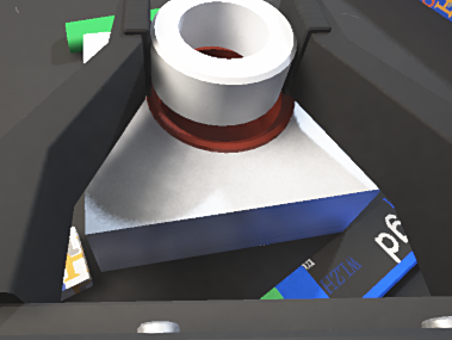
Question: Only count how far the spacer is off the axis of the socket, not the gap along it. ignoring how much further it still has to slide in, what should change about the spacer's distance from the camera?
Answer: make it farther
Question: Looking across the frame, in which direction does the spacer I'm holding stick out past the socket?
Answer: To the left.
